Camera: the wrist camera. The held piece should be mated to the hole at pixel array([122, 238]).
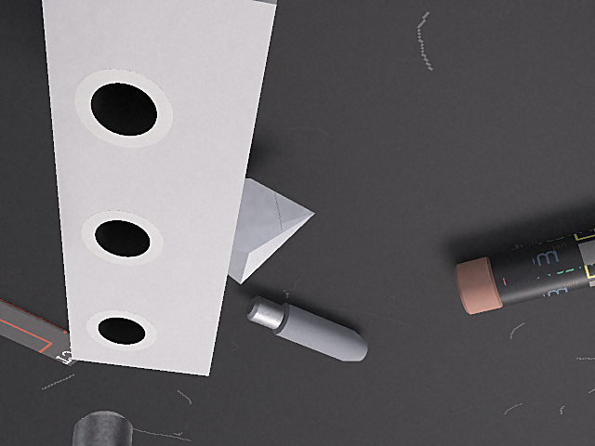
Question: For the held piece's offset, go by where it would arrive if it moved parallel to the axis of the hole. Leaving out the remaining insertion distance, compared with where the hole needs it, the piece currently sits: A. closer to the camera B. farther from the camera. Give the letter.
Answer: B

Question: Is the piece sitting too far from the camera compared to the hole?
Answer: Yes

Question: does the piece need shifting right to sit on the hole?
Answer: no

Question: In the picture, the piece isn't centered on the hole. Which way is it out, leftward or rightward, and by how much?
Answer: Rightward, 4.7 mm

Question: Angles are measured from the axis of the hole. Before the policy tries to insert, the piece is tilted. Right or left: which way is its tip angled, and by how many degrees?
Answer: Left, 7.5 degrees

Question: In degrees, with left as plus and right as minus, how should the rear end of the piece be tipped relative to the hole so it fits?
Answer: +7.5°
